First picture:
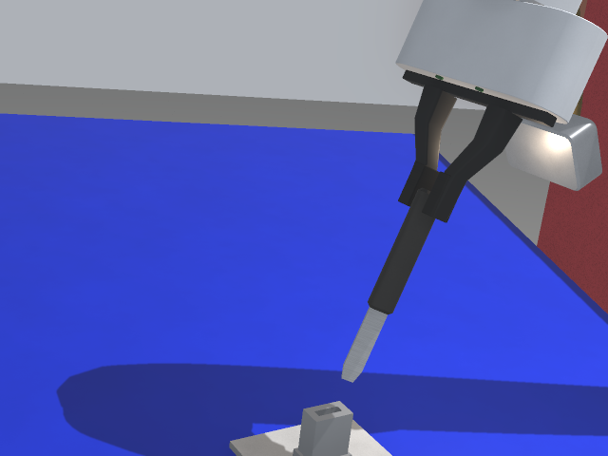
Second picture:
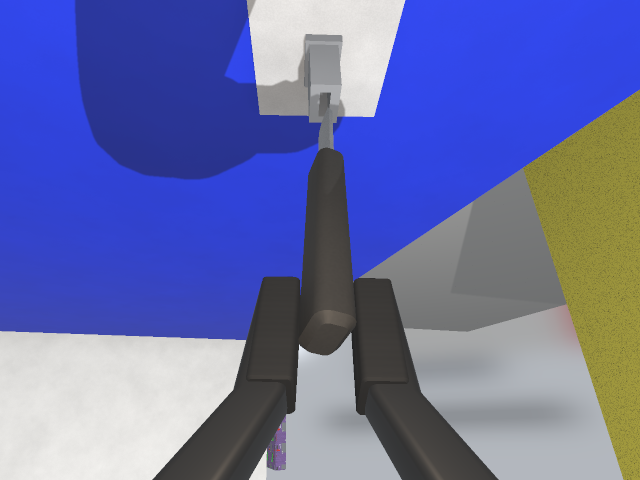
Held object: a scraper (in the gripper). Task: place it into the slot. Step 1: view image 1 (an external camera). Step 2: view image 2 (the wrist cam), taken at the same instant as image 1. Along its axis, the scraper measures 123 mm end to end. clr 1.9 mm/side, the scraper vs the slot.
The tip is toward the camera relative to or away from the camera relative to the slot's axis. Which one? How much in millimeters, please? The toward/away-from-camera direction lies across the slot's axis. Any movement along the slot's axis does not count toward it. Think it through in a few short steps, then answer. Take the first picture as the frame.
The first picture: tip at (347, 380), slot at (328, 411)
The second picture: tip at (325, 115), slot at (324, 104)
Let g be the gap along the axis, d the offset away from the first picture's camera, and s the offset to the right in the first picture
s ≈ 8.6 mm
In the first picture it looks 19.6 mm out along the axis: 0.86 g + 0.51 d = 19.6
In the second picture it looks 4.7 mm out along the axis: 0.71 g - 0.48 d - 0.51 s = 4.7
Solving: g = 18.1 mm, d = 7.9 mm
Answer: away, 7.9 mm
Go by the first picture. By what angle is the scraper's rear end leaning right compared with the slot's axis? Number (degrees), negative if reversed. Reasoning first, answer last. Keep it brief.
Tip at (347, 380)
50 mm back along its center line: (381, 304)
If it were straight, that would be at (357, 305)
The difference has a component of 23.8 px right
At about 1.7 px/mm, that's 23.8 / 1.7 = 14.0 mm
Its rear end leans asin(14.0 / 50) = 16° that way, so its tip points left
Answer: 16
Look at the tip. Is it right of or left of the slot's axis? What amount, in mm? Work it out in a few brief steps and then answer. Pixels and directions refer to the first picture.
Tip at (347, 380), slot at (328, 411)
Gap along the axis ≈ 18.1 mm
Pushed straight in, it lands at (343, 406)
Its miss has a component of 14.2 px right
Scale that way ≈ 1.66 px/mm
Offset = 14.2 / 1.66 = 8.6 mm
Answer: right, 8.6 mm
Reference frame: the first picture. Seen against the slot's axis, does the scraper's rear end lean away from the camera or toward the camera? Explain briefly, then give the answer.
If it were straight, the scraper would be seen about 61° from end-on
It's seen about 79° from end-on
Its rear end leans 79 - 61 = 18° away from the camera, so its tip points toward the camera
Answer: away
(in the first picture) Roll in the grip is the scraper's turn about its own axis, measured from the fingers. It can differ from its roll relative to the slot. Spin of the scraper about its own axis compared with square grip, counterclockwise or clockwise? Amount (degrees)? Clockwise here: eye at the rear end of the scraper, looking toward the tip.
clockwise, 20 deg
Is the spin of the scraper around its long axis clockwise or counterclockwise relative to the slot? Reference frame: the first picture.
clockwise
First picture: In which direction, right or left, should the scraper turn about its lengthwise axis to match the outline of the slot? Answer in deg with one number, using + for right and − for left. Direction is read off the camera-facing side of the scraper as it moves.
18
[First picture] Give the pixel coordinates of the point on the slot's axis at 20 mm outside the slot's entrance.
(332, 381)
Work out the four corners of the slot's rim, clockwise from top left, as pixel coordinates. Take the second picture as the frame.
(320, 92), (331, 92), (328, 116), (318, 116)
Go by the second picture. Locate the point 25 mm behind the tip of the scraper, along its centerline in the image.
(325, 139)
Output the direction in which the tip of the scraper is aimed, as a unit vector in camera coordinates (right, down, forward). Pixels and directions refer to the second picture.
[0.01, -0.66, 0.75]
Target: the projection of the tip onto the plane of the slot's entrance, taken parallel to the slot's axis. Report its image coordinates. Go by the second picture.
(323, 87)
